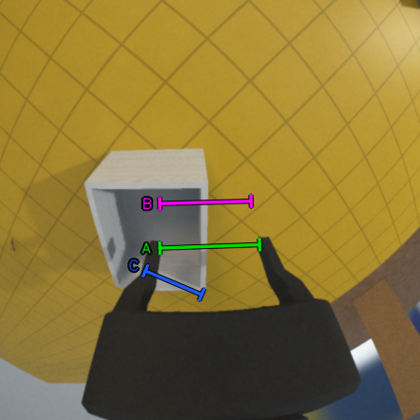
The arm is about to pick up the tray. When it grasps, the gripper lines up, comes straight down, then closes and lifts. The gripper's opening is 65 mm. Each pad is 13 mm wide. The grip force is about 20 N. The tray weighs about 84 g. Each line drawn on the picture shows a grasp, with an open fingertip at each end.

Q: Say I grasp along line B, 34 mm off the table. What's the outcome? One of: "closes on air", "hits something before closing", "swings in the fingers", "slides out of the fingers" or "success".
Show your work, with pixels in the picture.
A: Open fingertips: (159, 203) and (251, 201)
Way in: clear.
The fingers overlap it by 22 mm from their tips.
Width at the pads: 3 mm
Once gripped, the pads press on it head-on.
Weight: about 84 g
Center of mass: (157, 219), 41 mm horizontally from the middle of where it's gripped
The pads can hold that.
Answer: success
